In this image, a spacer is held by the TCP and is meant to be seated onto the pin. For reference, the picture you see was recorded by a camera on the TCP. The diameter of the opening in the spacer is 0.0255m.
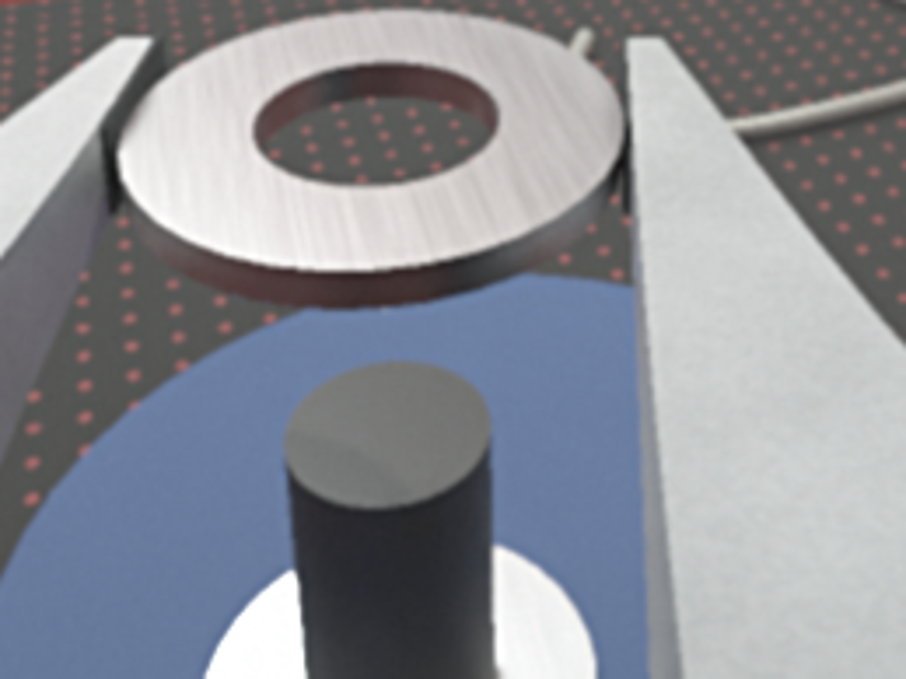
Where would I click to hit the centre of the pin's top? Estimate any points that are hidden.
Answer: [388, 429]
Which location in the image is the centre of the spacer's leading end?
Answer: [378, 158]
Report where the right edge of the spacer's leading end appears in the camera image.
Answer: [618, 140]
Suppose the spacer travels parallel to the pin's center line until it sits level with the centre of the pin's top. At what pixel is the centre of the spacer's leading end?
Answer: [395, 500]
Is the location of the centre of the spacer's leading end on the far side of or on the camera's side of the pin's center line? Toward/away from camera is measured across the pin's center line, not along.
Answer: Camera's side
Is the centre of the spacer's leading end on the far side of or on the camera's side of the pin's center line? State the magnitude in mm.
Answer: Camera's side, 12 mm
